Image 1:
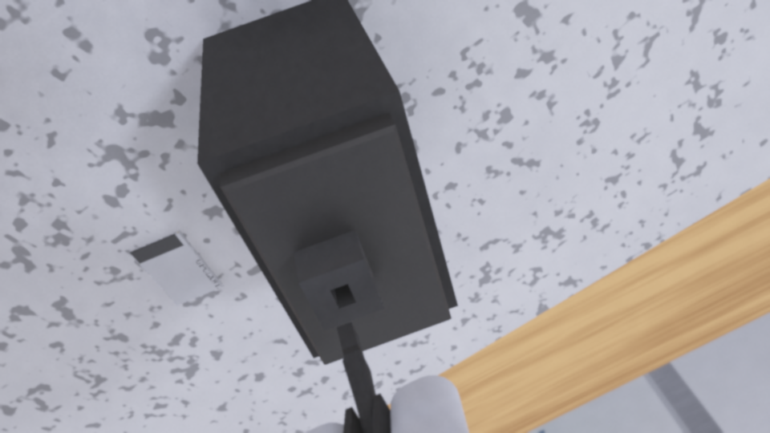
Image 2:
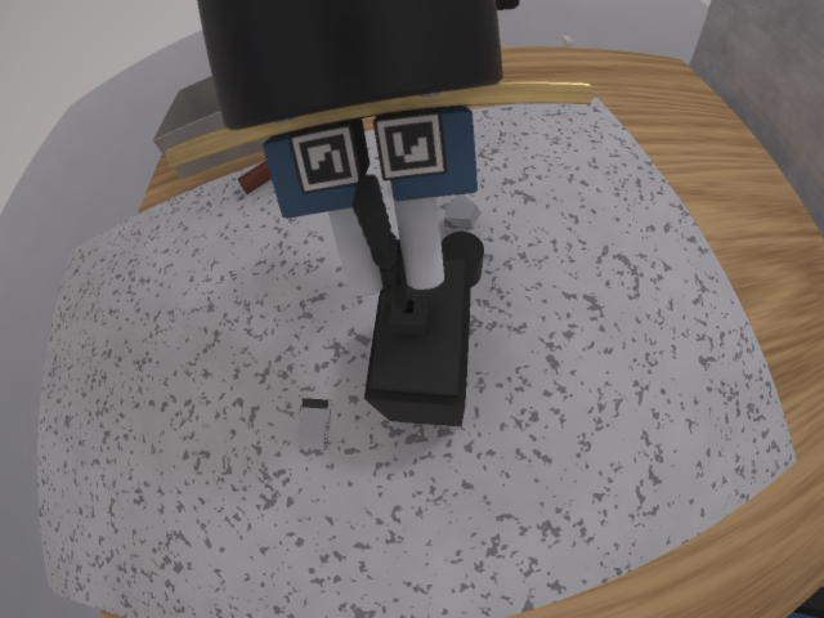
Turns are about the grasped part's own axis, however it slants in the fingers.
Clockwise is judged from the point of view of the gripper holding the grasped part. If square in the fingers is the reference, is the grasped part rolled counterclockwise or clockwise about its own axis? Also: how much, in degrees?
clockwise, 10 degrees
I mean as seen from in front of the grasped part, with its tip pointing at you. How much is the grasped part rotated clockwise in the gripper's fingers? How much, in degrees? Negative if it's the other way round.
-10
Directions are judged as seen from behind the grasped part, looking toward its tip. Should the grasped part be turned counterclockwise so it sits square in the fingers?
yes
